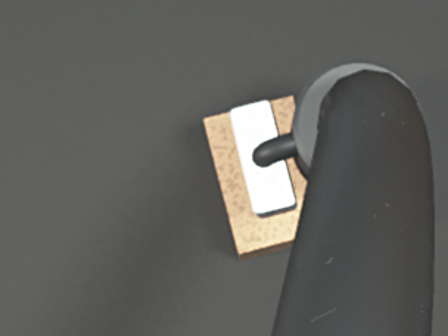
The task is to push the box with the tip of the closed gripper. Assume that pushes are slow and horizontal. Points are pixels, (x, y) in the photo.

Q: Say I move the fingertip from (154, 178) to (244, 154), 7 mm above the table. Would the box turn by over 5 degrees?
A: Yes.
